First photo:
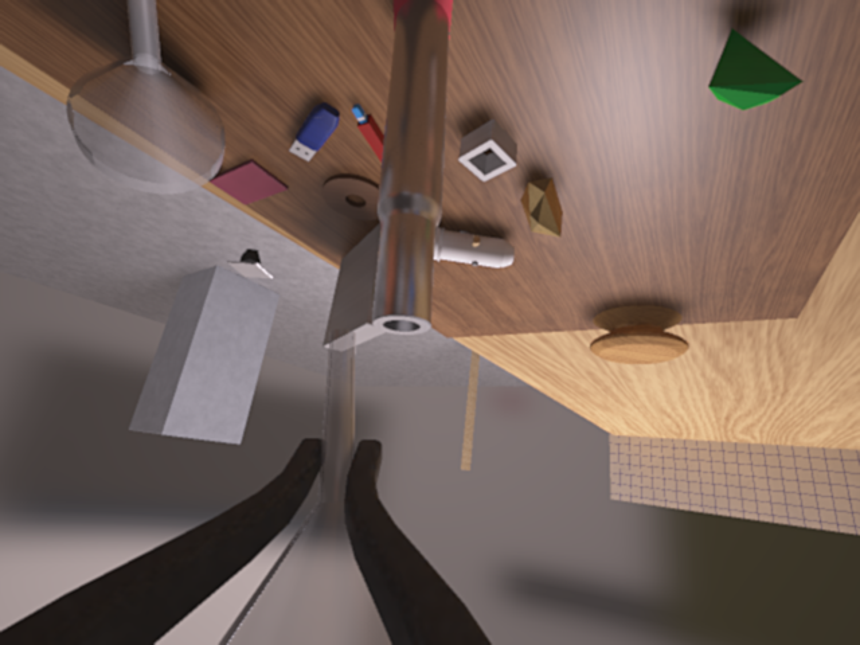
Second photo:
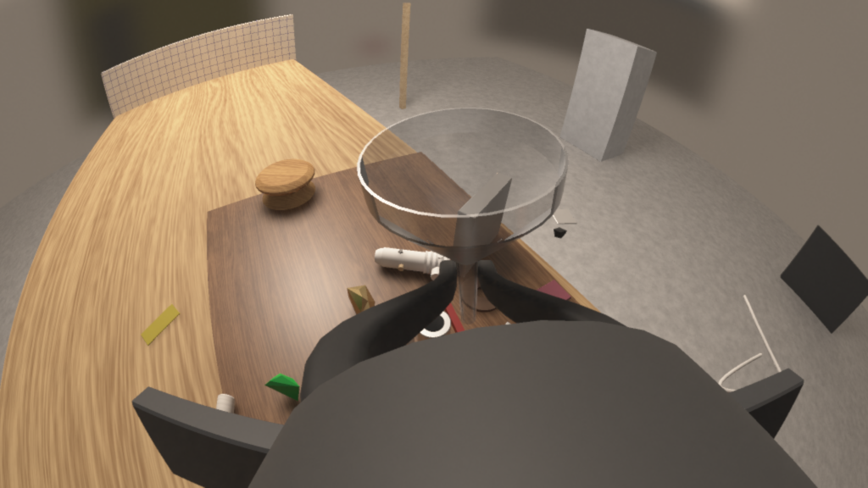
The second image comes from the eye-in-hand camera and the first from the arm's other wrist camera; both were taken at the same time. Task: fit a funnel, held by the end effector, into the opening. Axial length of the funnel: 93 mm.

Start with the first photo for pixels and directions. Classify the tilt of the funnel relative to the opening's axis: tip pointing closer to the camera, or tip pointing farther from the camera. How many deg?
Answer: 3° farther
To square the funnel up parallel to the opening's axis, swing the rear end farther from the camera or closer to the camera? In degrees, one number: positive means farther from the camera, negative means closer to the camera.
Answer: 3
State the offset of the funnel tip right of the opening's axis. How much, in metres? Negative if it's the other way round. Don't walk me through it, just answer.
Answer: -0.0171
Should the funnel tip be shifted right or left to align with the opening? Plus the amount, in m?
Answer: 0.0171 m right
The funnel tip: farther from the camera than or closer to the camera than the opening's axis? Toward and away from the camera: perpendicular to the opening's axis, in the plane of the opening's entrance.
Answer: farther
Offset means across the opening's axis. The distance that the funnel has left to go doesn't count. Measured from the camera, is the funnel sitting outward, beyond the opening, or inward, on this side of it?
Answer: Outward
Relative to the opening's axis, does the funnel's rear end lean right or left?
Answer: right
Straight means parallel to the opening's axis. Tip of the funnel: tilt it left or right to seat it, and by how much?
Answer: Right by 4°
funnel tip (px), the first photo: [342, 333]
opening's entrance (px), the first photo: [401, 326]
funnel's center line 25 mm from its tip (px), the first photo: [339, 418]
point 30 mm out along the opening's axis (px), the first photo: [394, 429]
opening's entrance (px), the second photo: [433, 322]
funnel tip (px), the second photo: [468, 318]
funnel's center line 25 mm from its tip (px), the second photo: [467, 288]
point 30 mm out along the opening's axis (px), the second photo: [432, 284]
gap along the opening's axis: 0.0028 m
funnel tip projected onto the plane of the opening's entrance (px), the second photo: [468, 321]
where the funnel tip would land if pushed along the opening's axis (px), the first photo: [343, 324]
